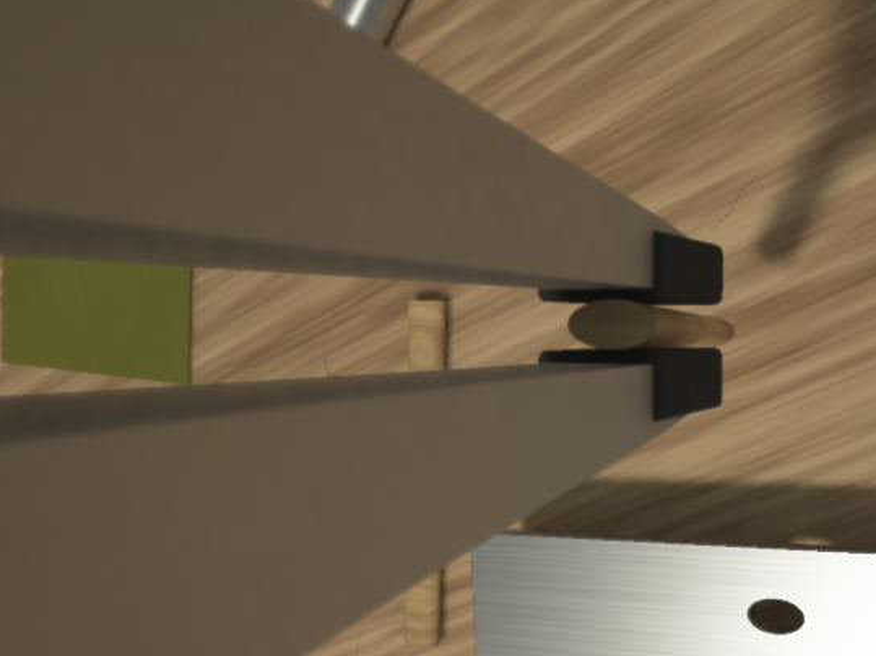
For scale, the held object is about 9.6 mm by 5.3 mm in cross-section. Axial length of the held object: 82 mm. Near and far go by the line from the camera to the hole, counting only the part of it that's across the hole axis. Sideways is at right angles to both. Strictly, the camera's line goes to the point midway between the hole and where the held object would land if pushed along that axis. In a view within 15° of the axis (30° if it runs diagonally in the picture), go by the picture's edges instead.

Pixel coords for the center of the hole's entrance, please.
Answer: (775, 616)
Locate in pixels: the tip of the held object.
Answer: (708, 331)
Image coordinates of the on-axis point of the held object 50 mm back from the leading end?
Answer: (662, 328)
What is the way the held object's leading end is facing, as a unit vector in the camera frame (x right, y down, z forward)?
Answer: [0.19, 0.00, 0.98]
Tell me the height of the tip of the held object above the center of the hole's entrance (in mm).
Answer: 13.0 mm
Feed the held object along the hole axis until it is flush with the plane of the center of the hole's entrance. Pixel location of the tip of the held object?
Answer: (731, 328)
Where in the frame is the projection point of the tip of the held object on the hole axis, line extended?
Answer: (755, 637)
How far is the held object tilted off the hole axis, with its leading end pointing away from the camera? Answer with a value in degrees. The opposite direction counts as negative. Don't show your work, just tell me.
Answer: 11.9
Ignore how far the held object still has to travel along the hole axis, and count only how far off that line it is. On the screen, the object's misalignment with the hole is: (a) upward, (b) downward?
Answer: (a) upward
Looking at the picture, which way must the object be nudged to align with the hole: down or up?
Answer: Down
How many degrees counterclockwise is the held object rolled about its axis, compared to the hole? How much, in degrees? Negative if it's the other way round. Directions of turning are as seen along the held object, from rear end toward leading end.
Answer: -1.9
